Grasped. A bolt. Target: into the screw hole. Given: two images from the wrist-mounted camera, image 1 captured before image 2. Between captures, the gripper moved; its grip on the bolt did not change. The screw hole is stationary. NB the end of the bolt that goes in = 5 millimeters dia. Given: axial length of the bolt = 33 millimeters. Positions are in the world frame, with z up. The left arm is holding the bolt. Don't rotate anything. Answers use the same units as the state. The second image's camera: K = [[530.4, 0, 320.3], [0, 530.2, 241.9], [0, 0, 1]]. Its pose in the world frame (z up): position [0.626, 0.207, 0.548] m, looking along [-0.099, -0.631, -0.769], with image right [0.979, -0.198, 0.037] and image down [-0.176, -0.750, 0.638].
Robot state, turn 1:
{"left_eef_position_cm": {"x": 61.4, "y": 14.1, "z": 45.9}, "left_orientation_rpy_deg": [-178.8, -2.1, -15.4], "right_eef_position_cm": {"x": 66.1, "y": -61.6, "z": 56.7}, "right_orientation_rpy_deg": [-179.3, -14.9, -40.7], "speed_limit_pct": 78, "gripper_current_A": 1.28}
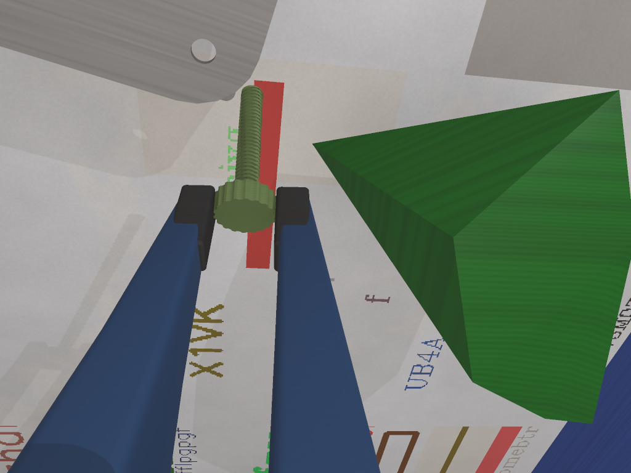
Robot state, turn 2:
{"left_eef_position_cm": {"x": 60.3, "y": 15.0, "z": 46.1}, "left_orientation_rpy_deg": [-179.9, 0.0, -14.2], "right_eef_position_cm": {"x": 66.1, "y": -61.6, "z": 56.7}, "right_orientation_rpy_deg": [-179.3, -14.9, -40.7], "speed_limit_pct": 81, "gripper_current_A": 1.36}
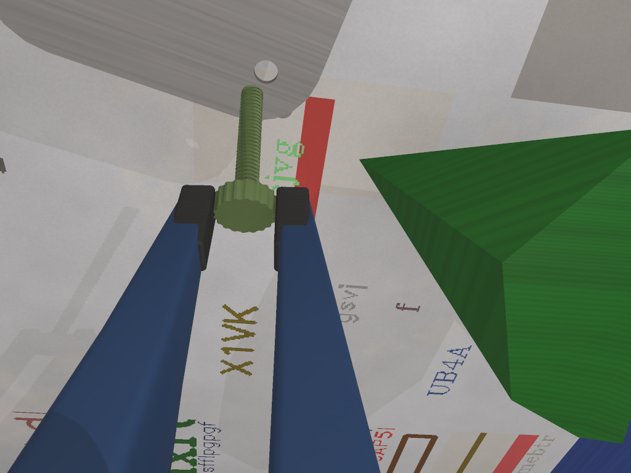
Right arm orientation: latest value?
[-179.3, -14.9, -40.7]

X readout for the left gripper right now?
60.3

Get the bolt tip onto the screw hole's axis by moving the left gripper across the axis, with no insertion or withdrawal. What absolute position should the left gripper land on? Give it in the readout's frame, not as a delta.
{"x": 60.5, "y": 14.9, "z": 46.1}

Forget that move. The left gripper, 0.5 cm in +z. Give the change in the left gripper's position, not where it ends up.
{"x": 0.0, "y": 0.0, "z": 0.5}

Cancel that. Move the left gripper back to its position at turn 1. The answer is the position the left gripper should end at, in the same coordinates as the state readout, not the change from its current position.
{"x": 61.4, "y": 14.1, "z": 45.9}
